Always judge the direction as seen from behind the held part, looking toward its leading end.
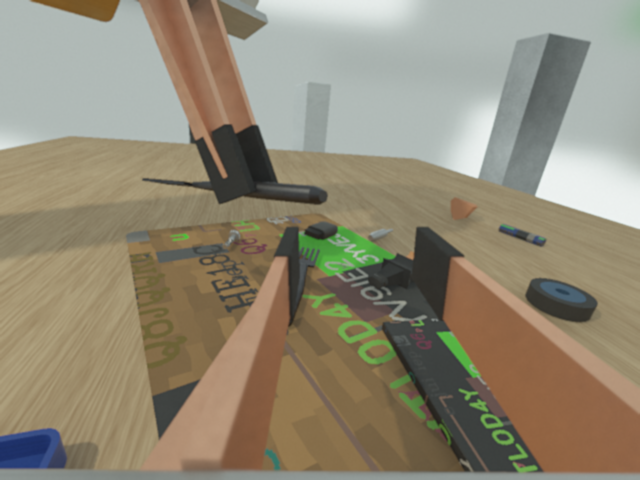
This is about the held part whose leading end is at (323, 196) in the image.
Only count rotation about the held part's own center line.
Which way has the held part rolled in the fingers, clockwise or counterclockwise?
counterclockwise

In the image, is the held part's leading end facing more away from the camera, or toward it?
toward
